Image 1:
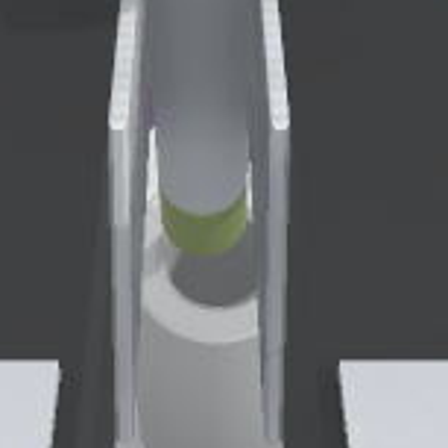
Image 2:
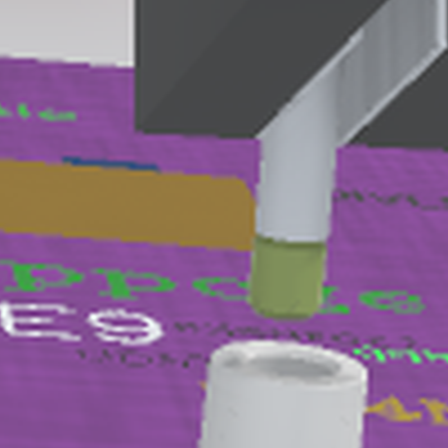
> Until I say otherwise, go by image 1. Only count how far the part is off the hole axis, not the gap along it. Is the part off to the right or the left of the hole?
It's off to the left.
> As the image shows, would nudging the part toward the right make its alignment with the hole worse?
No
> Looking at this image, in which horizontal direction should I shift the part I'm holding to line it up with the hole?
To the right.
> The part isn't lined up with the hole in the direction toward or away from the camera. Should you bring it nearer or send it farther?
Nearer
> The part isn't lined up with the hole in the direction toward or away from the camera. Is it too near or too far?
Too far
